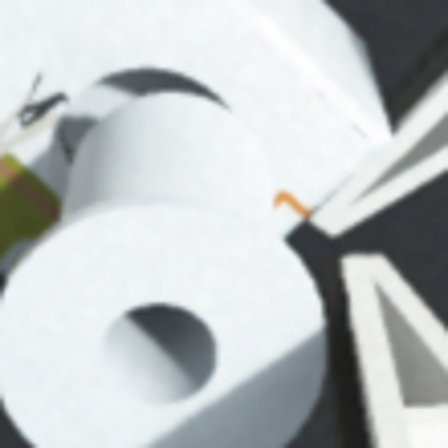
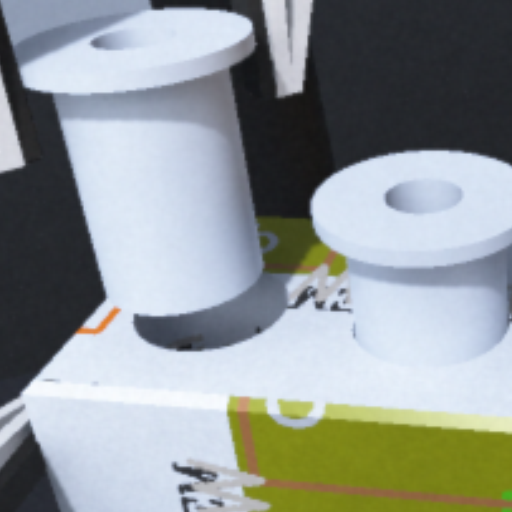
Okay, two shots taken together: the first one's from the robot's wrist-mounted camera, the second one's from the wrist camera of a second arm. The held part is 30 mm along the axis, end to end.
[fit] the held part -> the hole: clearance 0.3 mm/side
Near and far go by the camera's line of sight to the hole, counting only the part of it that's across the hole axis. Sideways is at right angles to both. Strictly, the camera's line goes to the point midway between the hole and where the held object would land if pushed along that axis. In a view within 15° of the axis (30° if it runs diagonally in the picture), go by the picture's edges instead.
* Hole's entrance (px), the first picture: (147, 160)
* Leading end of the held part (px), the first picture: (170, 185)
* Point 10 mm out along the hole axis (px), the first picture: (143, 202)
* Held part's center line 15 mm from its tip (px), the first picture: (165, 261)
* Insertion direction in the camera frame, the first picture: [-0.02, -0.30, 0.95]
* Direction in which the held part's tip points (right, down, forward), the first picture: [-0.02, -0.33, 0.94]
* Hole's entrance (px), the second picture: (212, 306)
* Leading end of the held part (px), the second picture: (186, 275)
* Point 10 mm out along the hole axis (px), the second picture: (198, 238)
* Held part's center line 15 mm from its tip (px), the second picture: (161, 163)
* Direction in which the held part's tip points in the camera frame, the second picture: [0.04, 0.88, 0.47]
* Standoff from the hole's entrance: 6 mm
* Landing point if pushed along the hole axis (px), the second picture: (193, 312)
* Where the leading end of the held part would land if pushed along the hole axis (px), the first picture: (172, 162)
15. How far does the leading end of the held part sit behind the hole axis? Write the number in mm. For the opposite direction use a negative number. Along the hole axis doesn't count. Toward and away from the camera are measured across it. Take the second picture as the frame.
0
